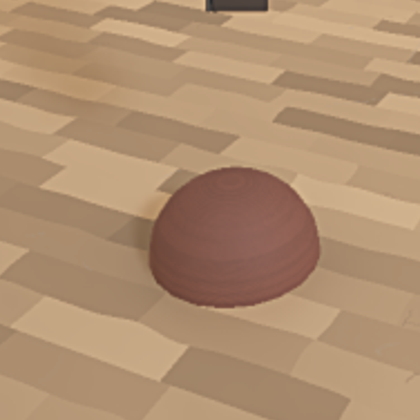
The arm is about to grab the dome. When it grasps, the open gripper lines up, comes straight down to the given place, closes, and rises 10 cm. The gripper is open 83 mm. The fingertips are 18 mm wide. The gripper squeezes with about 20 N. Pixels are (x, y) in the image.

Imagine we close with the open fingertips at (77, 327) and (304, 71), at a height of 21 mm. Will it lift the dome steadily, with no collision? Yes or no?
No
